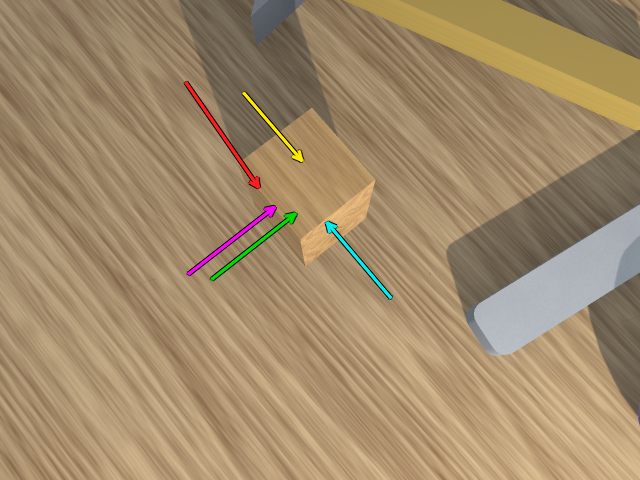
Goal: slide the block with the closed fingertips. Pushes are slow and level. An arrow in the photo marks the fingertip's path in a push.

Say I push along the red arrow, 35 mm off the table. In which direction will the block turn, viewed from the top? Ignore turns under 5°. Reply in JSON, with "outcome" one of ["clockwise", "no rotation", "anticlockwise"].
{"outcome": "anticlockwise"}
